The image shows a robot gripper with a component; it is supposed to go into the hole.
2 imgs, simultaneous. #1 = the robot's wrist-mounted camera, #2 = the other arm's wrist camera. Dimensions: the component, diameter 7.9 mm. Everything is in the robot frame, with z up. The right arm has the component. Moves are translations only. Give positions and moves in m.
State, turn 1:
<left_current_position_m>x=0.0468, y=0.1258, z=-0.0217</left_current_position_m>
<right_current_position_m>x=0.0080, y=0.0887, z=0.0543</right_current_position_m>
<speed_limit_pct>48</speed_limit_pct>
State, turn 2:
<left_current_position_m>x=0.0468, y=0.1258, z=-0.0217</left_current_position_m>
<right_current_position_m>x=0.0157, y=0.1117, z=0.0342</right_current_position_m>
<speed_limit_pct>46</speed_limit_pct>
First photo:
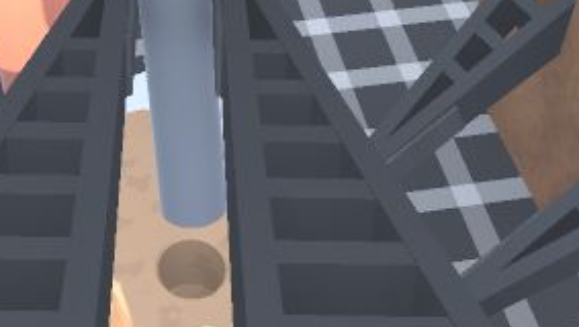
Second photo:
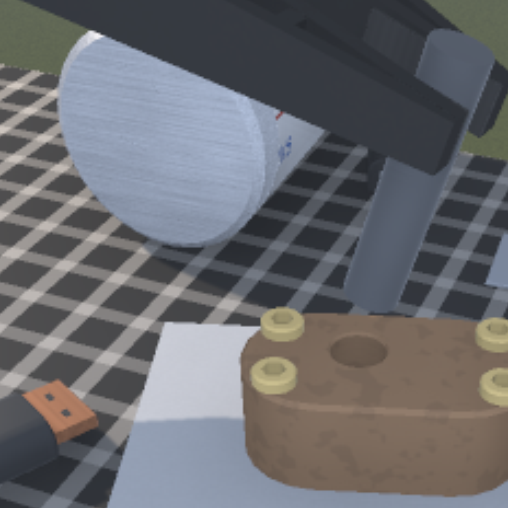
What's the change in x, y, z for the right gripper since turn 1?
x=0.0077, y=0.0230, z=-0.0201
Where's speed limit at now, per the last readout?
46%
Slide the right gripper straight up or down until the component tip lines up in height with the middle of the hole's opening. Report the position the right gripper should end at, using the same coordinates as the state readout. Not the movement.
x=0.0157, y=0.1117, z=0.0246
